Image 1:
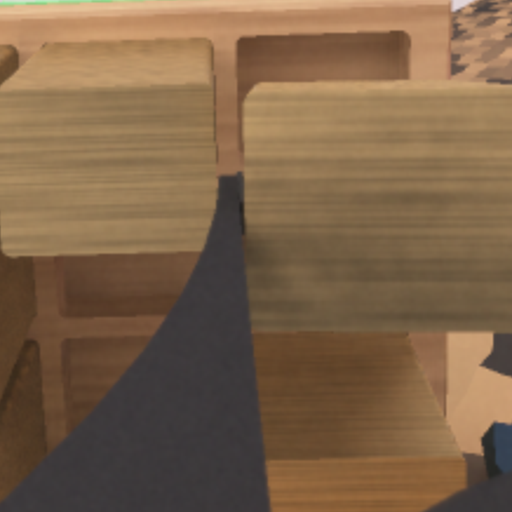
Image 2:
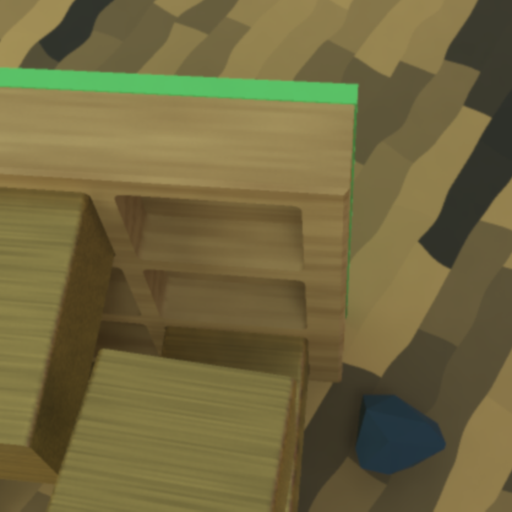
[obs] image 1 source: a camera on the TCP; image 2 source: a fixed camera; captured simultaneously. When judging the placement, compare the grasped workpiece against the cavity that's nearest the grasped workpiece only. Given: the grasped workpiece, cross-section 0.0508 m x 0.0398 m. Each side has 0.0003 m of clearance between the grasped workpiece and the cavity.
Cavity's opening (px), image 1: (323, 100)
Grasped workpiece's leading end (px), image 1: (354, 160)
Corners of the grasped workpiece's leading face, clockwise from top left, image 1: (252, 82), (456, 79), (458, 238), (254, 239)
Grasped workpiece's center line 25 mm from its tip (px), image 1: (364, 171)
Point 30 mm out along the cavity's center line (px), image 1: (337, 124)
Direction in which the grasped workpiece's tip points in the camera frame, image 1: [0.08, -0.01, 1.00]
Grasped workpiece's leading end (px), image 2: (200, 400)
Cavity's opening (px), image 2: (213, 235)
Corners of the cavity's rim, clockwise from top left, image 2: (112, 194), (301, 206), (304, 271), (137, 259)
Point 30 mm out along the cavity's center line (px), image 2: (198, 334)
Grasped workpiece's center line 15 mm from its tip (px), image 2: (188, 454)
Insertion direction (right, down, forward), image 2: [0.11, -0.84, 0.53]
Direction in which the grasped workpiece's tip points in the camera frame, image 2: [0.18, -0.73, 0.66]
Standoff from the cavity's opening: 46.2 mm
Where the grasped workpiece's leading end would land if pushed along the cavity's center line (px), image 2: (222, 244)
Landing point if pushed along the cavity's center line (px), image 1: (331, 117)

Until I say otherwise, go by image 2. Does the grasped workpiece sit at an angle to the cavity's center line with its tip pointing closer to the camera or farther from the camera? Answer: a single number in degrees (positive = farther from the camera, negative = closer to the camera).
9.6

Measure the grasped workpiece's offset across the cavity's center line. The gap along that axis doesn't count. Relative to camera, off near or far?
Far

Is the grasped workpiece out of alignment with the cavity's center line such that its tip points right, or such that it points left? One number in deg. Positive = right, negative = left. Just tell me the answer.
5.0

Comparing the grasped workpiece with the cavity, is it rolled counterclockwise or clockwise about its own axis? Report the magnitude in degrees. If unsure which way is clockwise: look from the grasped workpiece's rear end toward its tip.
0.7 degrees clockwise
